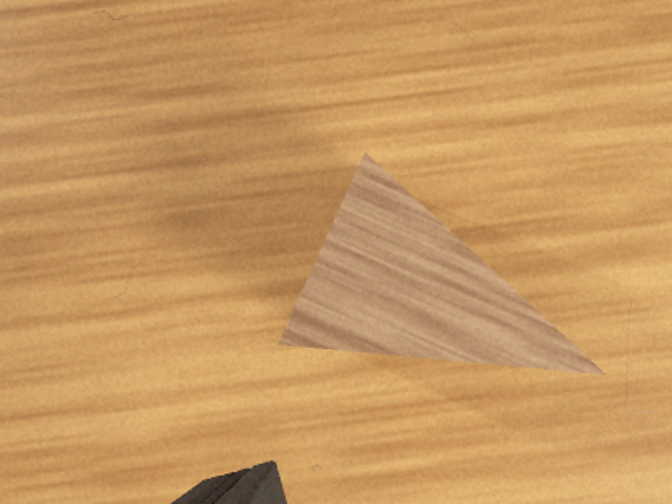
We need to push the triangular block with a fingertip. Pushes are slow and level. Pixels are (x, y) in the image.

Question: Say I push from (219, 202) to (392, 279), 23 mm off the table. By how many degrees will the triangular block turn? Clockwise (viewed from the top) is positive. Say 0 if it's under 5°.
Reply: 0
